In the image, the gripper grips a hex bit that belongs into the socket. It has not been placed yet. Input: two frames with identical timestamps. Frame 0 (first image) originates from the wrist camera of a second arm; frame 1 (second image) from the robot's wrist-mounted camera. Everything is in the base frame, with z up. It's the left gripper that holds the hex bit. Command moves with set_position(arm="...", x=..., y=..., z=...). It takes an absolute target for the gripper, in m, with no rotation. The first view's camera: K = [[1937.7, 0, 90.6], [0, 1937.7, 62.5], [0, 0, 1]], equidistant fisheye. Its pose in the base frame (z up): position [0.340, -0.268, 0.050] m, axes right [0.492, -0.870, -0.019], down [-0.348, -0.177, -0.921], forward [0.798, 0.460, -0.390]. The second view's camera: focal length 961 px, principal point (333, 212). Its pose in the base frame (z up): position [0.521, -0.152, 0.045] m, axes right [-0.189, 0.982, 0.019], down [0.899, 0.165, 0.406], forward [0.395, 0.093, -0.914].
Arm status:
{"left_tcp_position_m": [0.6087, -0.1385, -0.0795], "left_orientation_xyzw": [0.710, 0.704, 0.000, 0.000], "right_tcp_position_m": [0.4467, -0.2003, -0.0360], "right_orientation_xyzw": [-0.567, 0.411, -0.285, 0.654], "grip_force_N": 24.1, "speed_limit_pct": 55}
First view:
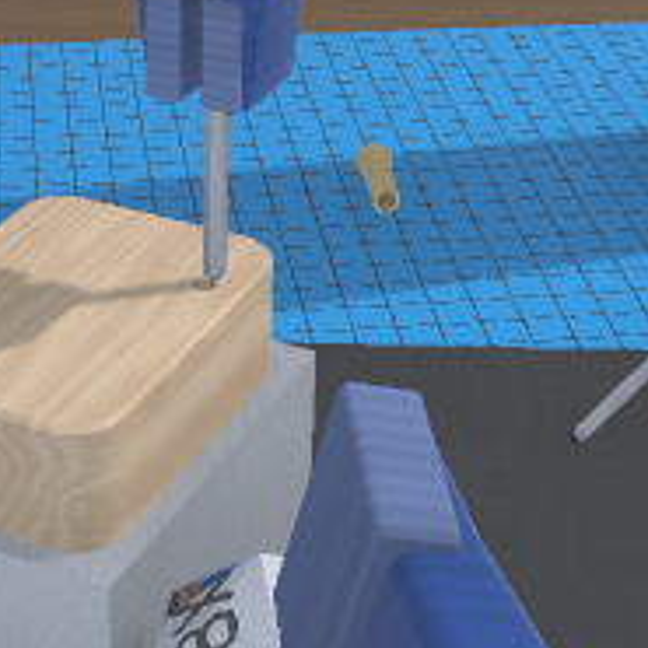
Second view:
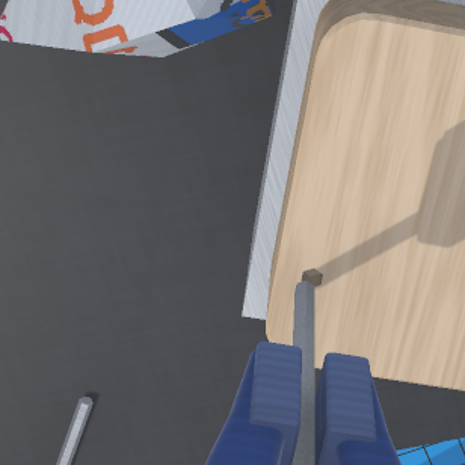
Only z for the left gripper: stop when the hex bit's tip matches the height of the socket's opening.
set_position(arm="left", x=0.6087, y=-0.1385, z=-0.0807)
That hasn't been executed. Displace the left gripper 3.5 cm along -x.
set_position(arm="left", x=0.5737, y=-0.1385, z=-0.0795)
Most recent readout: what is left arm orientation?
[0.710, 0.704, 0.000, 0.000]
